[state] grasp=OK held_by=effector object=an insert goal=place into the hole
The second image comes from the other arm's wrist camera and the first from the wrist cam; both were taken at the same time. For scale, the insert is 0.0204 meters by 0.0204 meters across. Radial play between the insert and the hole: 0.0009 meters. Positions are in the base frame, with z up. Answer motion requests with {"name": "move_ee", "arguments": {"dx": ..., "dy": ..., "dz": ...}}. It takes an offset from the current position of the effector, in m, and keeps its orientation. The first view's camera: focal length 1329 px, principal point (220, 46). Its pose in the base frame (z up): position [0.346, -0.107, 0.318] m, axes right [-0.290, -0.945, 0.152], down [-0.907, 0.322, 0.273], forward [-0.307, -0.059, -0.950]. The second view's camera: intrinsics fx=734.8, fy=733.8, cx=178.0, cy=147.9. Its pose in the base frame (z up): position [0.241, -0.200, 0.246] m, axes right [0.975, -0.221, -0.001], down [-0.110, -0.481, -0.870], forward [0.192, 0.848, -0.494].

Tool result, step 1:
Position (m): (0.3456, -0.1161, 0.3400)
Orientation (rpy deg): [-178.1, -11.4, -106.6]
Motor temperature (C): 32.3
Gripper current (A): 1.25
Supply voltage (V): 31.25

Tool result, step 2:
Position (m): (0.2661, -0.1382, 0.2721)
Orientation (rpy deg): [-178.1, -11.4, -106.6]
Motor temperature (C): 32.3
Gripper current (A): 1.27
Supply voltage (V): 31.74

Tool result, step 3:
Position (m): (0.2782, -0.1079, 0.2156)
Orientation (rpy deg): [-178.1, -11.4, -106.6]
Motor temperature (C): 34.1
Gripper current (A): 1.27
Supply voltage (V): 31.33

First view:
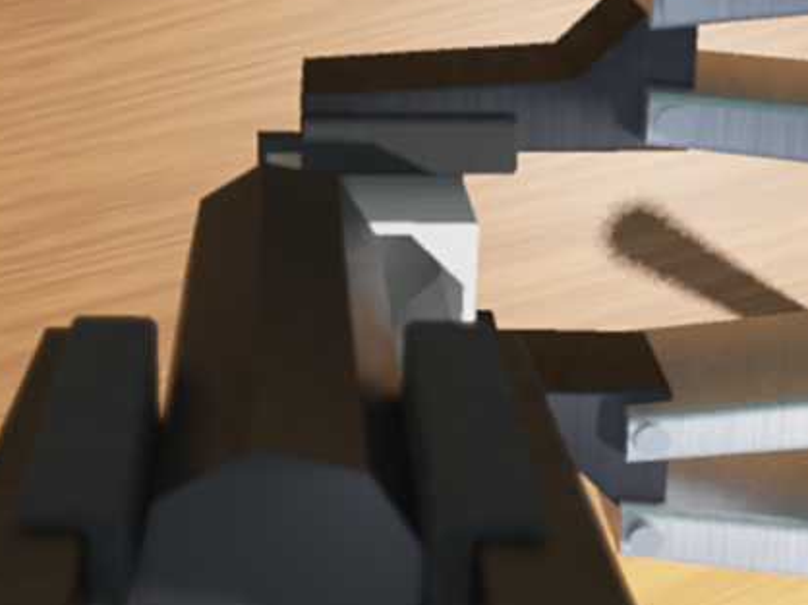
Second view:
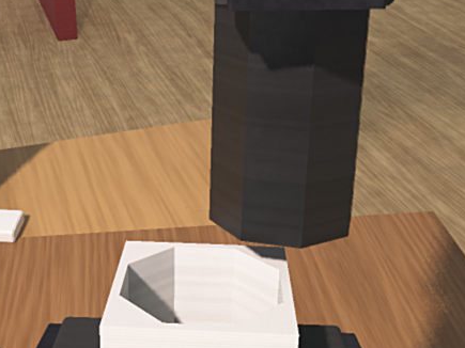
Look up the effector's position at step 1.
(0.3456, -0.1161, 0.3400)
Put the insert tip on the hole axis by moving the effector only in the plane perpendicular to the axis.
{"name": "move_ee", "arguments": {"dx": -0.0140, "dy": -0.0067, "dz": 0.0021}}
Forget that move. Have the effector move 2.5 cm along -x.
{"name": "move_ee", "arguments": {"dx": -0.0250, "dy": 0.0000, "dz": 0.0000}}
